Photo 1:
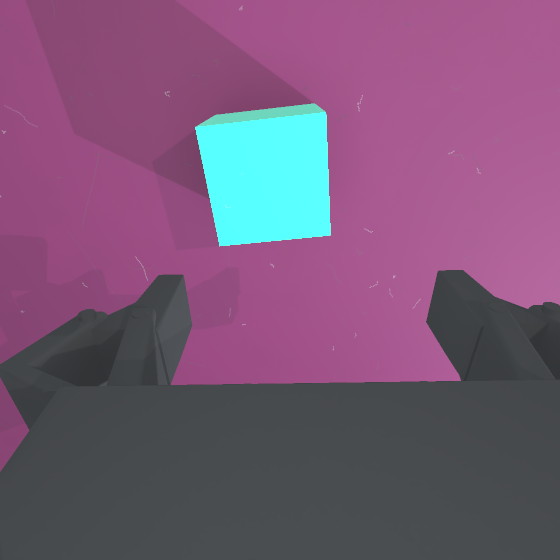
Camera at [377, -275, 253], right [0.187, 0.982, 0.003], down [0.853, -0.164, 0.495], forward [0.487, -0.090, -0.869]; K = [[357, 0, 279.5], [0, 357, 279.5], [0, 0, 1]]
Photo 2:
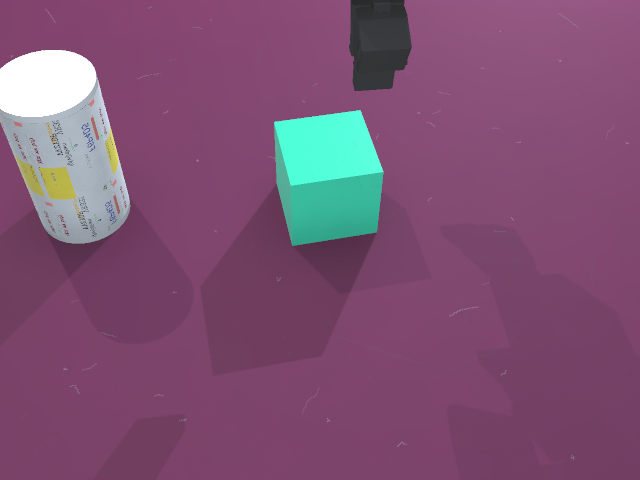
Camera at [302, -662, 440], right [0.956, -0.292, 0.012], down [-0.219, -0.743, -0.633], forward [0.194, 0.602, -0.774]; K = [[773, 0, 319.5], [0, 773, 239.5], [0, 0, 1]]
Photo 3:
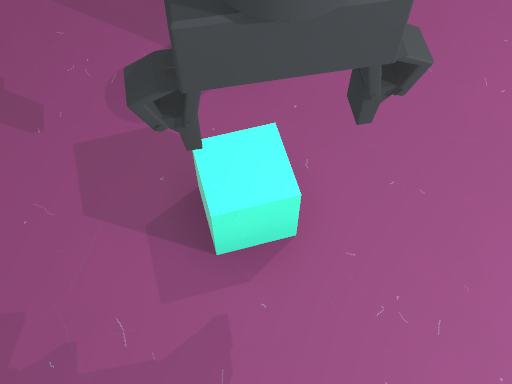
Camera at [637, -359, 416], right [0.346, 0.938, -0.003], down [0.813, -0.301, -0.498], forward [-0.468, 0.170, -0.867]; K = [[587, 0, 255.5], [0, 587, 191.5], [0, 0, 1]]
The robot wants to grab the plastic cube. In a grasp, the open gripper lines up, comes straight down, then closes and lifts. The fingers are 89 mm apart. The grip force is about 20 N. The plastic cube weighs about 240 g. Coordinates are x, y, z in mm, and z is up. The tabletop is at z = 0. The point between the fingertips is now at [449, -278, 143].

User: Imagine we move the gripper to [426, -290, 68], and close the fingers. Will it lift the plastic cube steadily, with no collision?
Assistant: No.

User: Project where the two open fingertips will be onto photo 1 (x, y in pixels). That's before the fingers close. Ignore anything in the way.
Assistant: [184, 190] and [354, 187]
